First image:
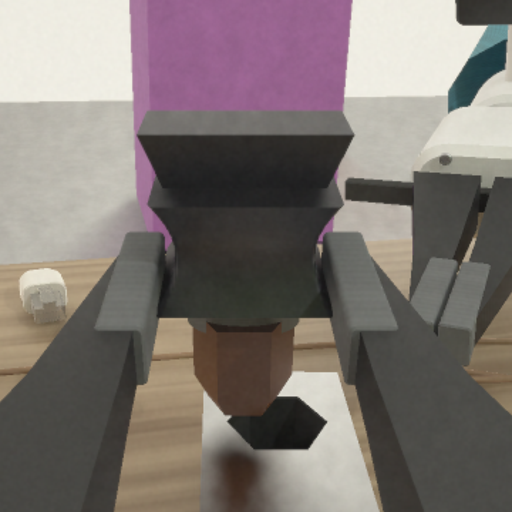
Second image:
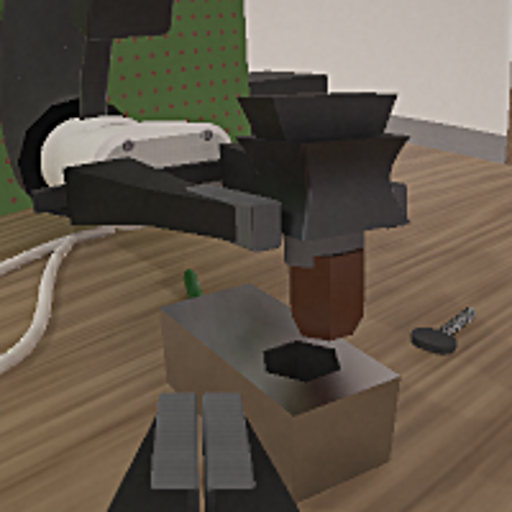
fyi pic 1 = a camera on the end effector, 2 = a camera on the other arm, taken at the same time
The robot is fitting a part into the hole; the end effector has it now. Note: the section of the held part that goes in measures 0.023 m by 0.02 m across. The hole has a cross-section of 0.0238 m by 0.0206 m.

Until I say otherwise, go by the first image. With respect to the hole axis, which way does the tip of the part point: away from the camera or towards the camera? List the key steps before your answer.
If it were straight, the part would be seen about 56° from end-on
It's seen about 51° from end-on
Its back end leans 56 - 51 = 5° towards the camera, so its tip points away from the camera
=> away

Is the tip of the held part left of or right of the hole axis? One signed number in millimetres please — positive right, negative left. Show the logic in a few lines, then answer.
Tip at (242, 395), hole at (277, 421)
Gap along the axis ≈ 7.3 mm
Pushed straight in, it lands at (242, 420)
Its miss has a component of 35.1 px left
Scale that way ≈ 4.11 px/mm
Offset = 35.1 / 4.11 = 8.5 mm
=> -8.5
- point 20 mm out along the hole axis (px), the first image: (281, 350)
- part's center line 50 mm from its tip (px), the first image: (244, 201)
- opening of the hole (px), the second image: (301, 360)
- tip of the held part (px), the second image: (326, 330)
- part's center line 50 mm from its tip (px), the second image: (322, 155)
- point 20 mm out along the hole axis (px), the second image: (302, 296)
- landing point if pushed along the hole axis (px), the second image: (325, 352)

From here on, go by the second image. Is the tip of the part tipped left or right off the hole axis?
right

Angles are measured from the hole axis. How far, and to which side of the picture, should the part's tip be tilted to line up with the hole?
2° to the left
